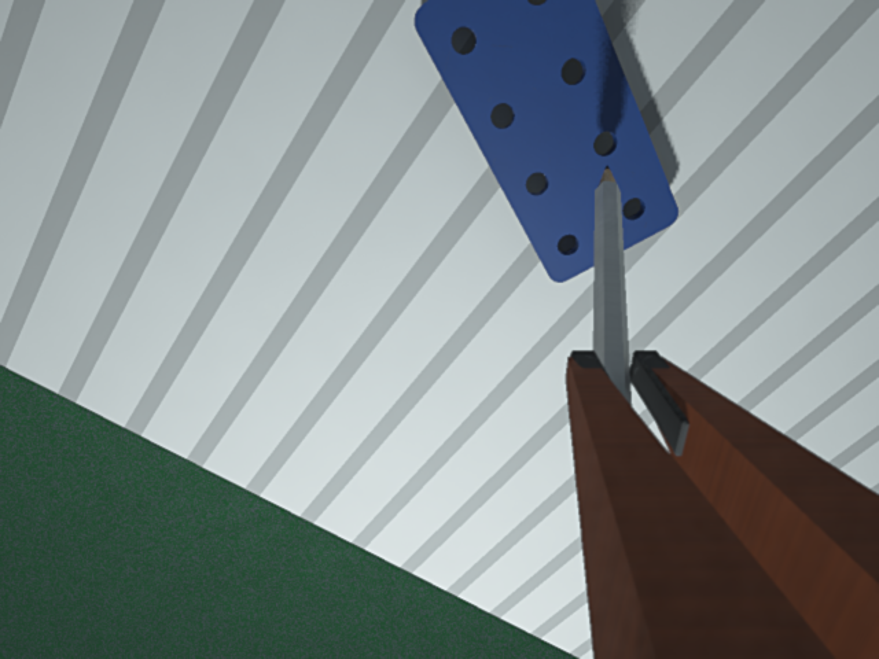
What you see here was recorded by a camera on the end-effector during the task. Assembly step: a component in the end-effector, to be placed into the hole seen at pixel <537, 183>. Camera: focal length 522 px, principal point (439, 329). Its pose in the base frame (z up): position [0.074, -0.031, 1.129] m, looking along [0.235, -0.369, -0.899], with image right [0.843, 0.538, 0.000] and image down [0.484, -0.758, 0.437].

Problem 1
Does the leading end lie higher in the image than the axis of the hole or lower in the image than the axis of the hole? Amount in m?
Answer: Higher, 0.009 m
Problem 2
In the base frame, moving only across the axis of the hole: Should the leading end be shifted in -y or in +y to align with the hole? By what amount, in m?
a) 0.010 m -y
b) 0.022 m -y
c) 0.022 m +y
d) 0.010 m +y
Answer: b
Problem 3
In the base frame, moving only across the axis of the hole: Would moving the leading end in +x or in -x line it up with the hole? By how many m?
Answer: -x, 0.018 m
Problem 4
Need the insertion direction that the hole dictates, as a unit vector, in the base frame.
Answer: [0.00, 0.00, -1.00]
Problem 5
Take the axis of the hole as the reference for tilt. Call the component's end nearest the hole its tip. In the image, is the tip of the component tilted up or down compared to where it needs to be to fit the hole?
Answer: up
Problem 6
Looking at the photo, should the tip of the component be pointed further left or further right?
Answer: It should be pointed further left.
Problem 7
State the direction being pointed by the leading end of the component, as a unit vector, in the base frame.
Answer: [0.01, 0.38, -0.93]
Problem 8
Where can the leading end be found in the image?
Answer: (607, 166)
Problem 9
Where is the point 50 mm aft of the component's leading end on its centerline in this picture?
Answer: (608, 231)
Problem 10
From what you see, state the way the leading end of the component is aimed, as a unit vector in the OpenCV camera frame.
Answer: [0.21, -0.69, 0.70]
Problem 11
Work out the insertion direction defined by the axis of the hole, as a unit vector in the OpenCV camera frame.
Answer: [0.00, -0.44, 0.90]
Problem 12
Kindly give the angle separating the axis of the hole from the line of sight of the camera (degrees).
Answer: 14 degrees
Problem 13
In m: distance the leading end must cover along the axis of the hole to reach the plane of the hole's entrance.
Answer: Unclear from nearly end-on: probably 0.000 to 0.026 m. A look from the side would help.
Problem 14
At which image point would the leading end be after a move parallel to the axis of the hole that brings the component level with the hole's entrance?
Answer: (600, 162)
